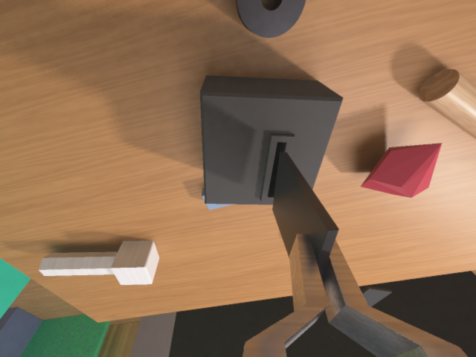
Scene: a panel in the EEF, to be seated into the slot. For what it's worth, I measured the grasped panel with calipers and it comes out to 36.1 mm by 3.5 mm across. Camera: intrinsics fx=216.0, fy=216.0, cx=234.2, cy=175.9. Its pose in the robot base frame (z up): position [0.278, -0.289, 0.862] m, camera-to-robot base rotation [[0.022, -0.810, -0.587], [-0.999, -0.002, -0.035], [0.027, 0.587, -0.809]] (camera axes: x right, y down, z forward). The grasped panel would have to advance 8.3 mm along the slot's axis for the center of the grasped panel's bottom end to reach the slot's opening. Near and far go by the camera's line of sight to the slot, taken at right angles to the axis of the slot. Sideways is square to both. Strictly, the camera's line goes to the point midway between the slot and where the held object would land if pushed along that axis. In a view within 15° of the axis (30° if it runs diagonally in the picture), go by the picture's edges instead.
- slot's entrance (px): (276, 172)
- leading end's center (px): (278, 182)
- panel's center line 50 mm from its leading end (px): (316, 262)
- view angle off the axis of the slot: 37°
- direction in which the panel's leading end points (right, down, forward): [-0.07, -0.51, 0.86]
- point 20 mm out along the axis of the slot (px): (283, 195)
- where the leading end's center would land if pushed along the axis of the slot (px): (276, 174)
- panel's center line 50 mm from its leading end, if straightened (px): (306, 271)

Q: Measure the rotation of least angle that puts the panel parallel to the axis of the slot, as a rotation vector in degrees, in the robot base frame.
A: [-3, -5, 0]

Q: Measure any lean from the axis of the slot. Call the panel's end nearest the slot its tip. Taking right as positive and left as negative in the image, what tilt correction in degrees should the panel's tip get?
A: 4°

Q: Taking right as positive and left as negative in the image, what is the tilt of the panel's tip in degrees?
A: -4°

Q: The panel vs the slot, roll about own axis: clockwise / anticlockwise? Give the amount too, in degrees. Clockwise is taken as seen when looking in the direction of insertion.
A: anticlockwise, 2°

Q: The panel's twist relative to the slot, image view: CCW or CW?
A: CCW

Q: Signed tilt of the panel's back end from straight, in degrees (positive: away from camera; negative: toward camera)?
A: -4°

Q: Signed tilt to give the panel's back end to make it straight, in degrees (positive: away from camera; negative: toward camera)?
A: +4°

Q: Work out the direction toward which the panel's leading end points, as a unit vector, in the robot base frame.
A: [-0.09, 0.05, -0.99]

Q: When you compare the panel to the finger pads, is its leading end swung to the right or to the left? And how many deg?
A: left, 5°

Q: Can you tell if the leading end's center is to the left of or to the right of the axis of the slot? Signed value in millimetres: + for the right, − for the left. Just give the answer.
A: -0.3

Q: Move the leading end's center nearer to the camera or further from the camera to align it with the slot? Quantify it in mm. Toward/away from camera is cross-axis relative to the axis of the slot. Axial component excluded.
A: nearer, 1.1 mm

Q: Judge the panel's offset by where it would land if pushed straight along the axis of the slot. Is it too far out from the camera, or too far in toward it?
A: Too far out from the camera, 1.1 mm.
